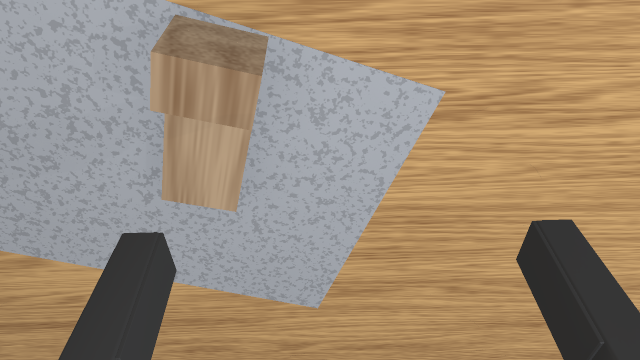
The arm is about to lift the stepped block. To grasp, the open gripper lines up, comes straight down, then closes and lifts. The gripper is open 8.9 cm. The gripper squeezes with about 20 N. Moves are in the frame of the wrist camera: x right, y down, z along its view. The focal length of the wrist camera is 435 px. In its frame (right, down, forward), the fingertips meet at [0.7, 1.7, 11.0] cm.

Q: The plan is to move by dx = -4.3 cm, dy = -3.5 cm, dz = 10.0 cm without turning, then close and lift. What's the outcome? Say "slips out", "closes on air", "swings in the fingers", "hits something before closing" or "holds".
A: closes on air

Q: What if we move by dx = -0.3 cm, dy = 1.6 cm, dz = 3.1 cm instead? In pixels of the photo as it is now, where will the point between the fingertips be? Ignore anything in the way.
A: [330, 281]

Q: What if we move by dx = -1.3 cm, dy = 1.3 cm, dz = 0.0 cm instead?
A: [296, 297]
